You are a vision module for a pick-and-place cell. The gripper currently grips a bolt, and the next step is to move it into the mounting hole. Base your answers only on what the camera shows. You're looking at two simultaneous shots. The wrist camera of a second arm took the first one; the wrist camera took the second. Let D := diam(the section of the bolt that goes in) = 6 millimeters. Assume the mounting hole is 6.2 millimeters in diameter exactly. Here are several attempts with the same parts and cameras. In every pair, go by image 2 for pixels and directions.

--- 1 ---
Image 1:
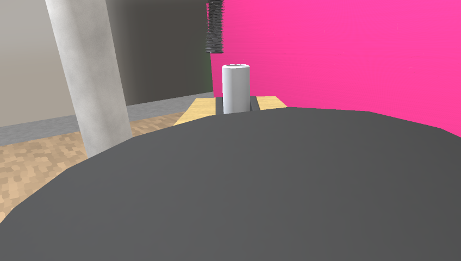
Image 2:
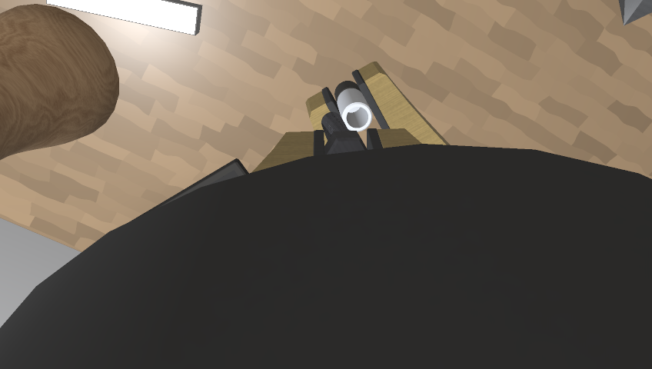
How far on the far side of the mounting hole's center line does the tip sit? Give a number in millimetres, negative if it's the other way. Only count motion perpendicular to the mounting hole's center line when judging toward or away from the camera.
-2.4
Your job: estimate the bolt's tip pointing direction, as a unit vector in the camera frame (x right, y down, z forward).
[-0.12, -0.39, 0.91]

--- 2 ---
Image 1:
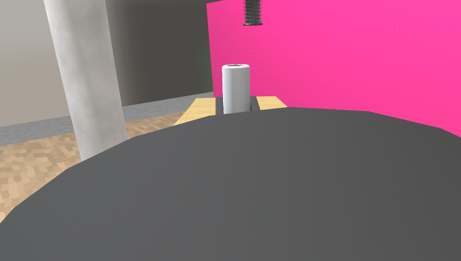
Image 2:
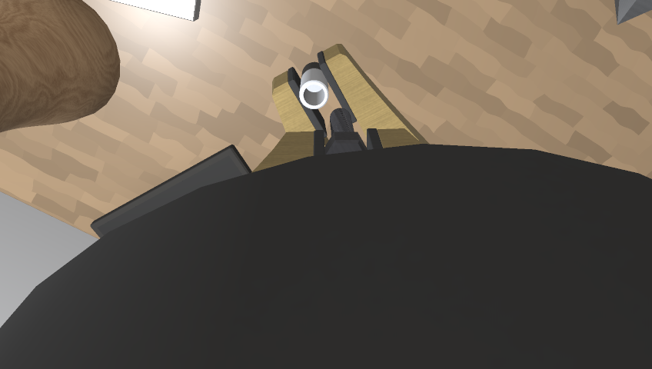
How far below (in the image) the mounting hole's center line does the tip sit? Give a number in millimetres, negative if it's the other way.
3.3
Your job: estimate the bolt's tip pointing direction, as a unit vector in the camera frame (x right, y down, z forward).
[-0.03, -0.45, 0.89]

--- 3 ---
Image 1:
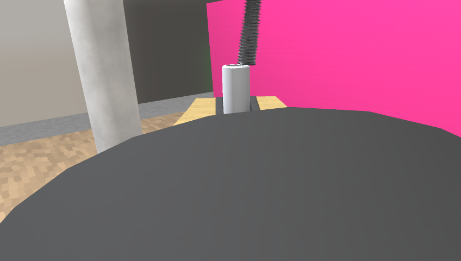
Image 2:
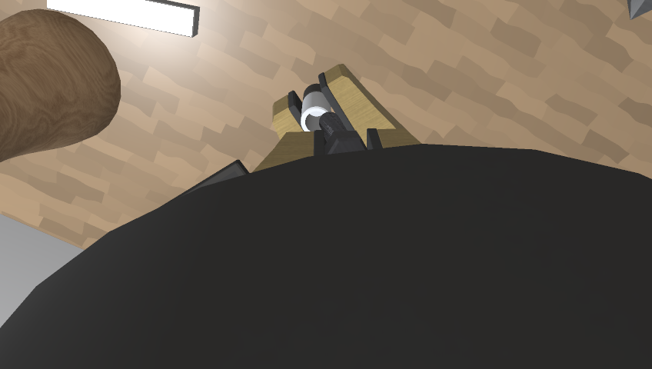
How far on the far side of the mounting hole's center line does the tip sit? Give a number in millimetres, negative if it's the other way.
-0.2
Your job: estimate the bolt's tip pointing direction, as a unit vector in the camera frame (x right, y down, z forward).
[-0.15, -0.40, 0.91]

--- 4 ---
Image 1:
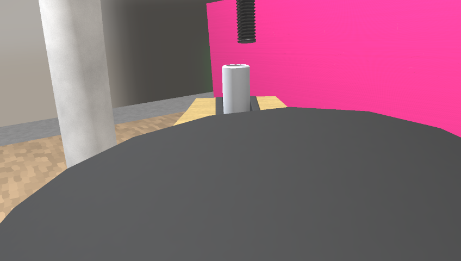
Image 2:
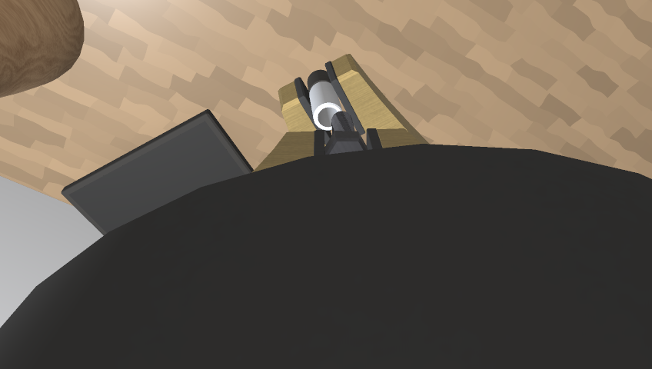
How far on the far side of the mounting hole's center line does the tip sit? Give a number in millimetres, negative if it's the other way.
-1.1
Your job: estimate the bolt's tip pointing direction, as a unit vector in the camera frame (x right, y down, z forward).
[-0.02, -0.40, 0.91]

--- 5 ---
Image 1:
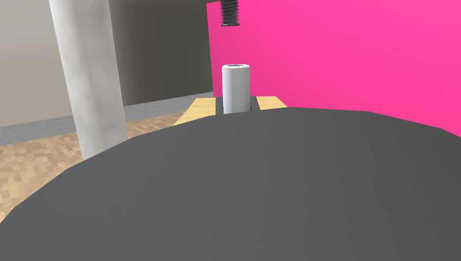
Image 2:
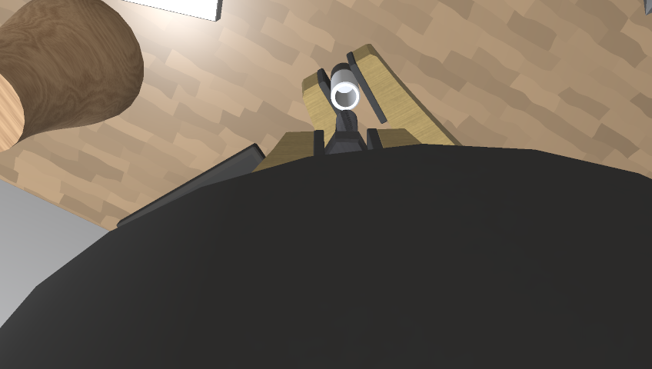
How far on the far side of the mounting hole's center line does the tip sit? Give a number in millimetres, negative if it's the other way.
3.2
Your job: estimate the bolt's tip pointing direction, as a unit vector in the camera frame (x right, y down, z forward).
[0.04, -0.42, 0.90]
